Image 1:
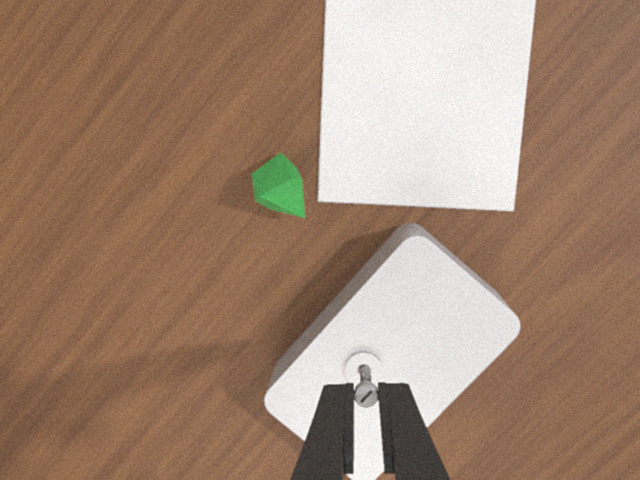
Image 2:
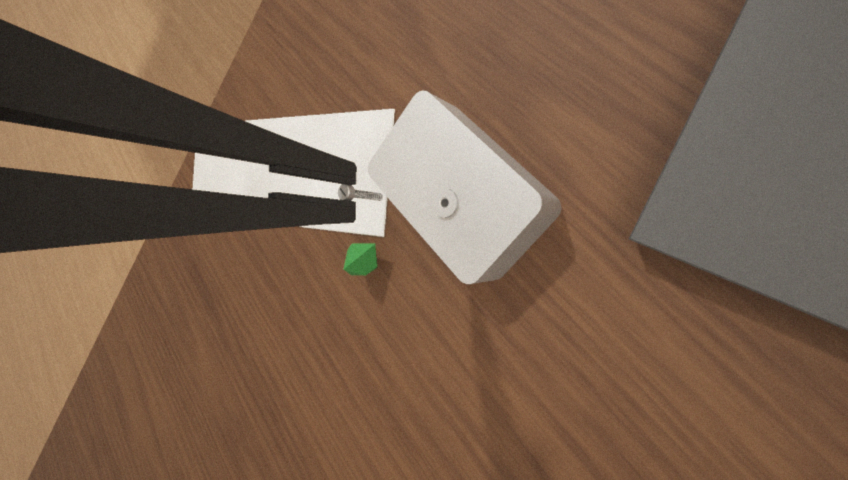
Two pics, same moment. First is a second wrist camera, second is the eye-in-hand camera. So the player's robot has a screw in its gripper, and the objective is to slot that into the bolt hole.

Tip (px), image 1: (365, 370)
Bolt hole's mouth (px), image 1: (363, 370)
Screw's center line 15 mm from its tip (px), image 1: (366, 391)
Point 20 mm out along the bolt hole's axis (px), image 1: (364, 399)
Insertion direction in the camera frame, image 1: [0.06, -0.19, 0.98]
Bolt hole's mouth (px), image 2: (443, 202)
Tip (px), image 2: (380, 196)
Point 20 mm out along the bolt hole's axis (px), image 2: (415, 198)
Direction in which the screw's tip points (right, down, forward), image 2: [0.61, 0.02, 0.79]
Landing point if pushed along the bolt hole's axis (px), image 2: (420, 202)
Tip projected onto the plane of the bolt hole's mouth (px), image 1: (364, 336)
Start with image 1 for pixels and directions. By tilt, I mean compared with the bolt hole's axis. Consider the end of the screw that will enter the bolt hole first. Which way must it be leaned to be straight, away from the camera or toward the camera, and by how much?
Toward the camera, 4°
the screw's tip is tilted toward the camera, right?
no
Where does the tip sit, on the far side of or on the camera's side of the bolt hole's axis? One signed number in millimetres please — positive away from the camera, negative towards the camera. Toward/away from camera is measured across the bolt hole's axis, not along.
-11.3
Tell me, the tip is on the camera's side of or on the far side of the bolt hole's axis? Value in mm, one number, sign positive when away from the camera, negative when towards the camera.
-11.3
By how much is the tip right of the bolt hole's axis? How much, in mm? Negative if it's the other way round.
0.4
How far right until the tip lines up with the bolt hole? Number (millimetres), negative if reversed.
-0.4
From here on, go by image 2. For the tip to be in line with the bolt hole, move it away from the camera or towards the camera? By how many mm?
Towards, 11.2 mm
